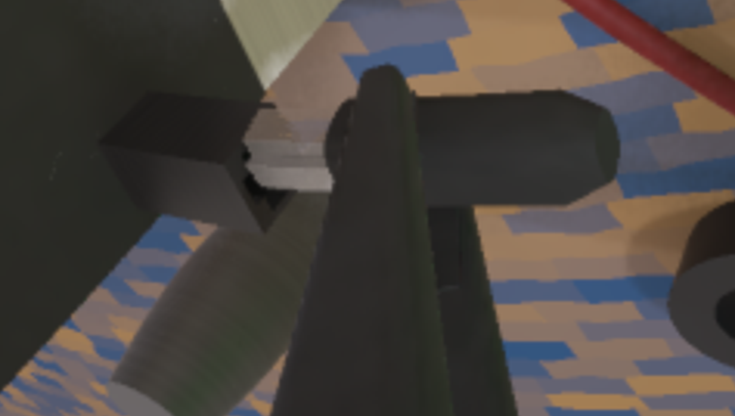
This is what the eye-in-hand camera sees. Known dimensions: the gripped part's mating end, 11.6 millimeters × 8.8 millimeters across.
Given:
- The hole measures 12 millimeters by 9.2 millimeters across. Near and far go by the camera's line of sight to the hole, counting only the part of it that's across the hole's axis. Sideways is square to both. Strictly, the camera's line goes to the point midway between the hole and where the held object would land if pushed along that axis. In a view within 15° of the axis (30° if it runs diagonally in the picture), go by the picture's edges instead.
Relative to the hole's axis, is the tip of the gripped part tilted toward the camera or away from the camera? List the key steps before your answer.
Tip at (267,148)
50 mm back along its center line: (585,146)
If it were straight, that would be at (575,171)
The difference has a component of 10.4 px away from the camera
At about 3.13 px/mm, that's 10.4 / 3.13 = 3.3 mm
Its back end leans asin(3.3 / 50) = 4° that way, so its tip points toward the camera
Answer: Toward

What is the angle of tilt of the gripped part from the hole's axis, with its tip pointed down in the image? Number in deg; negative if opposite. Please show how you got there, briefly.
Tip at (267,148)
50 mm back along its center line: (585,146)
If it were straight, that would be at (575,171)
The difference has a component of 26.3 px up in the image
At about 7.65 px/mm, that's 26.3 / 7.65 = 3.4 mm
Its back end leans asin(3.4 / 50) = 4° that way, so its tip points down in the image
Answer: 4

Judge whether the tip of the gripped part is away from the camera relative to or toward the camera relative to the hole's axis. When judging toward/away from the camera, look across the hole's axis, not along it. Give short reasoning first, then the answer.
Tip at (267,148), hole at (269,169)
Gap along the axis ≈ 0.5 mm
Pushed straight in, it lands at (264,148)
Its miss has a component of 7.3 px toward the camera
Scale that way ≈ 4.26 px/mm
Offset = 7.3 / 4.26 = 1.7 mm
Answer: Toward
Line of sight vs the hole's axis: 50°
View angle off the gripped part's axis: 54°
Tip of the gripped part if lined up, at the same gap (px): (271,169)
